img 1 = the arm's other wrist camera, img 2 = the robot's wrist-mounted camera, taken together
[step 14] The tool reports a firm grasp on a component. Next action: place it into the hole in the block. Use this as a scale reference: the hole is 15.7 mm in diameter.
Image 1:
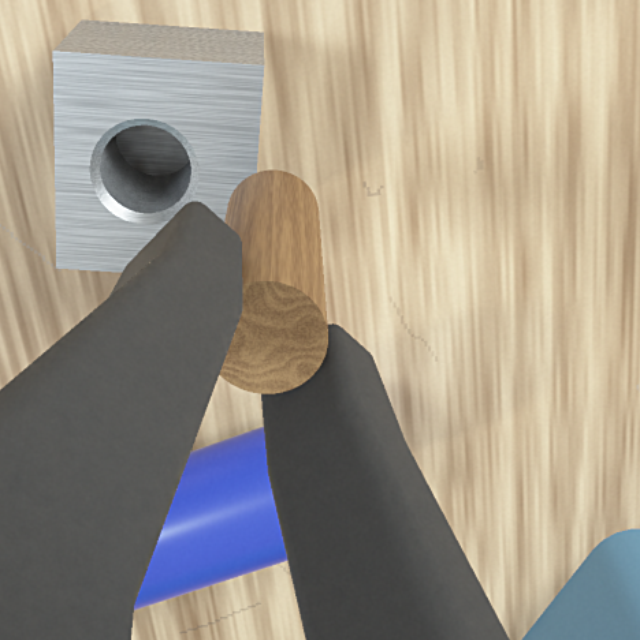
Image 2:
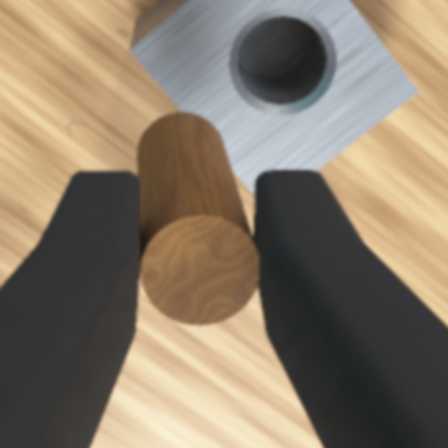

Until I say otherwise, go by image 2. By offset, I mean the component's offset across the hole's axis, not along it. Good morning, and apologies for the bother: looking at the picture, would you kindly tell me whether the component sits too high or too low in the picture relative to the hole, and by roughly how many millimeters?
Too low, by 12.7 mm
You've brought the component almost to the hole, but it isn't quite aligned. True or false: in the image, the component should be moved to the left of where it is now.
False
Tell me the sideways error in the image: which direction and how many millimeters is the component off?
Left, 17.9 mm
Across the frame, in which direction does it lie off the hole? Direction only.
left
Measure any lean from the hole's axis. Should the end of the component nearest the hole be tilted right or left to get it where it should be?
right
